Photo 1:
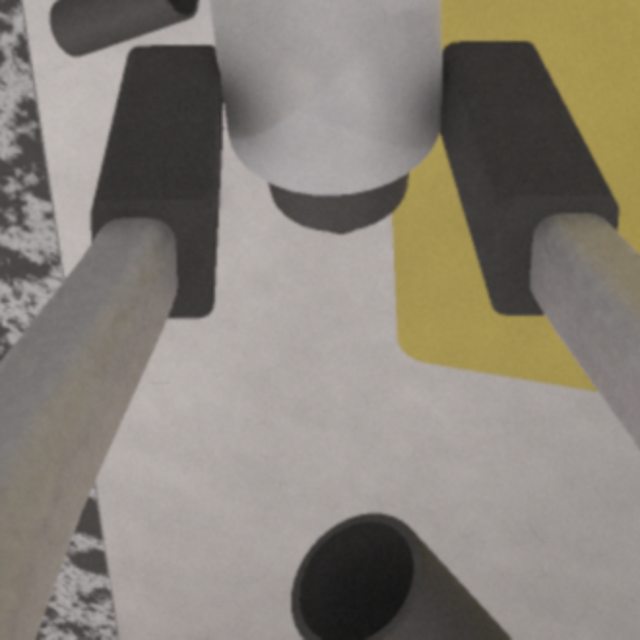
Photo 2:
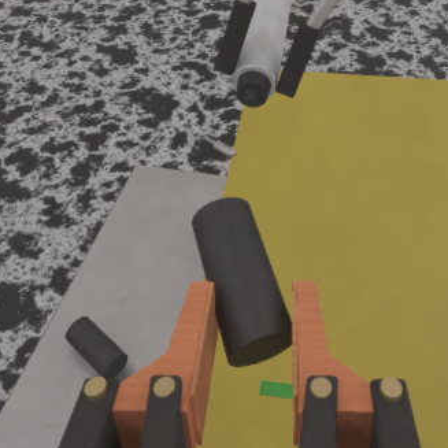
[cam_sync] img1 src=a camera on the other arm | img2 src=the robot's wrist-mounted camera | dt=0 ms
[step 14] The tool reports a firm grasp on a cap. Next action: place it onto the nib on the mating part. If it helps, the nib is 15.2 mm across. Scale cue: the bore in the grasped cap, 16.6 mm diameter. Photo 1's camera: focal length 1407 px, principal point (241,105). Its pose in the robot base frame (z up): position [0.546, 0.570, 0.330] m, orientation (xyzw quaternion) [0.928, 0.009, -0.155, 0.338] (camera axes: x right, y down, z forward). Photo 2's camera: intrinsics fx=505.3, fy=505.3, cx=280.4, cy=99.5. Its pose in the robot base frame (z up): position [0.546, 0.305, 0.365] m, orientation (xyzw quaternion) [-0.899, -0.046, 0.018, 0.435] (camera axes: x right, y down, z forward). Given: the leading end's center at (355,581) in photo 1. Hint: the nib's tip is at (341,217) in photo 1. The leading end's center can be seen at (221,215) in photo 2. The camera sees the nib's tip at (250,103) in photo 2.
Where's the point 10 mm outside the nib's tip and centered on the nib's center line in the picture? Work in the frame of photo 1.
(346,283)
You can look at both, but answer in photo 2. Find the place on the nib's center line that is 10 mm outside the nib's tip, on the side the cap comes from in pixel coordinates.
(246,119)
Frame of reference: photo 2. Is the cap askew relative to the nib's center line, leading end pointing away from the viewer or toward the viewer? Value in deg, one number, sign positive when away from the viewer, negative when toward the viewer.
0
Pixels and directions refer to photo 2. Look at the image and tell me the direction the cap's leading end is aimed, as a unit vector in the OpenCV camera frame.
[-0.33, -0.68, 0.65]
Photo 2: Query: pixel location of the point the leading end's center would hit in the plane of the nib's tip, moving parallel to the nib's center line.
(249,94)
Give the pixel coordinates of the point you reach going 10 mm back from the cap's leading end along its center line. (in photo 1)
(391,617)
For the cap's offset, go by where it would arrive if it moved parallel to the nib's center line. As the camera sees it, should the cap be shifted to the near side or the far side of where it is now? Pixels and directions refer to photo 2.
the far side
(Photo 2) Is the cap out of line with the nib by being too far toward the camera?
Yes
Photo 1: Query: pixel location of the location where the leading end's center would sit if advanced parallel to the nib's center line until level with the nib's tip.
(327,253)
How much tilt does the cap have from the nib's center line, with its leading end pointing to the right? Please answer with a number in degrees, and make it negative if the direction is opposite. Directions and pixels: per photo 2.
-26
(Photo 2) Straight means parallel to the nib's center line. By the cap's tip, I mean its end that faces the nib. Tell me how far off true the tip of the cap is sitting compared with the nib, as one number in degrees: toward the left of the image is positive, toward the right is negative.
26°
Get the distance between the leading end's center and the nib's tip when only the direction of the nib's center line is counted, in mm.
61.8 mm
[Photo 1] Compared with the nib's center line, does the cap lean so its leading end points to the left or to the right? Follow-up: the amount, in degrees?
left, 26 degrees
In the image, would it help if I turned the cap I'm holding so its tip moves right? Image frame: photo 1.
Yes
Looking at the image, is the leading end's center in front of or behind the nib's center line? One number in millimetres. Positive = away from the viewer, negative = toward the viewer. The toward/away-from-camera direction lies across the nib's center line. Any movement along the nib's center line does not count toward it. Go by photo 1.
-4.7
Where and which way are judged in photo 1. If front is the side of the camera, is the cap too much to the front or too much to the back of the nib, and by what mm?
Too much to the front, 4.7 mm.
